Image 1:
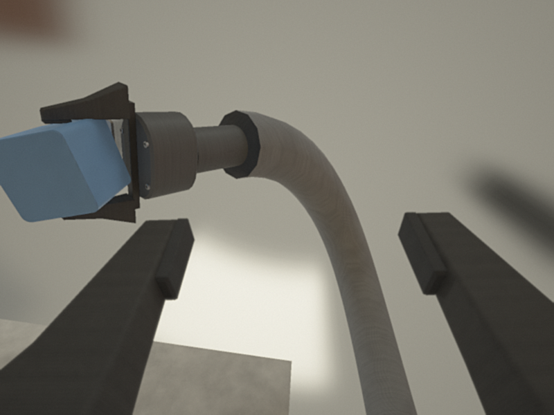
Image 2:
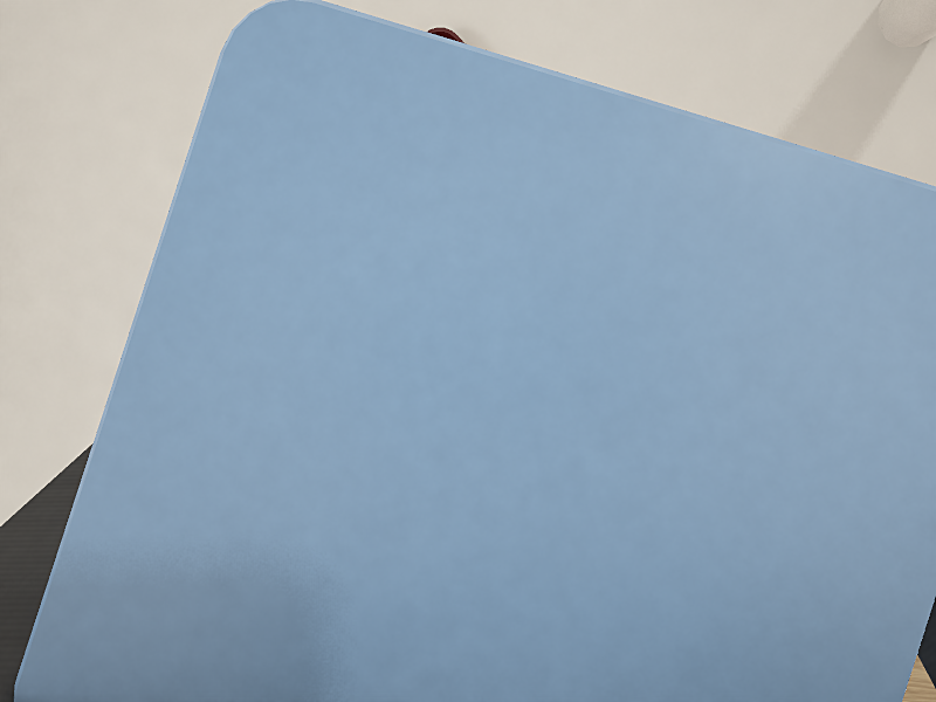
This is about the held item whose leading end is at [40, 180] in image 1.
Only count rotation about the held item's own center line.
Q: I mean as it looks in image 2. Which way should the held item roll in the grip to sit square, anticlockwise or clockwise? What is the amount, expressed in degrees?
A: anticlockwise, 19°
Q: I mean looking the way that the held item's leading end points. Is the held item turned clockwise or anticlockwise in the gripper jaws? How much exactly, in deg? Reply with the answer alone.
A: clockwise, 19°
